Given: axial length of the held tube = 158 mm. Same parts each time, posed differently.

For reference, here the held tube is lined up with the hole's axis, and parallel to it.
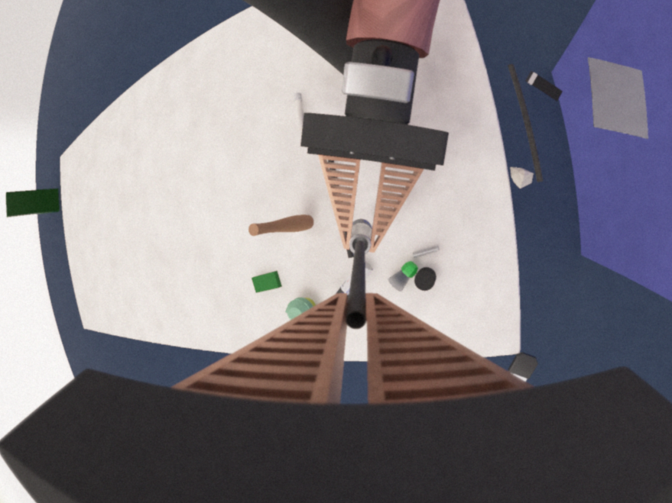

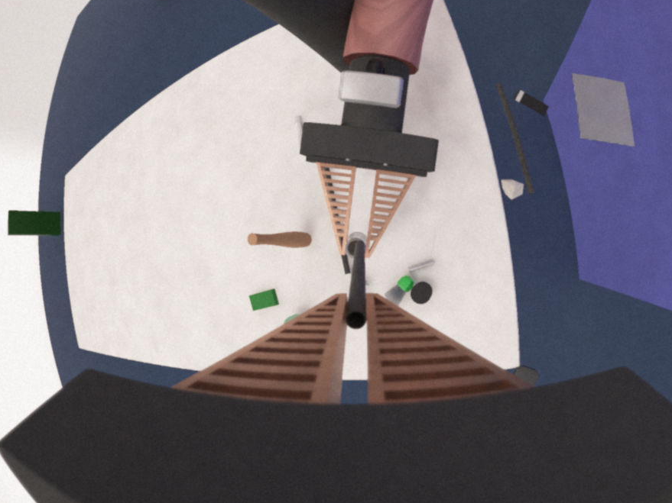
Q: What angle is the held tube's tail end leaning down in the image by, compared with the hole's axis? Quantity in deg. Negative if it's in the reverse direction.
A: 7
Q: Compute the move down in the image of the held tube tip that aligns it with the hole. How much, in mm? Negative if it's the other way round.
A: 4
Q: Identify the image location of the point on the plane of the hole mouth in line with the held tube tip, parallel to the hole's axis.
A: (360, 244)
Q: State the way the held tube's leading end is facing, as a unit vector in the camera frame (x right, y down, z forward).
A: [0.00, -0.20, 0.98]
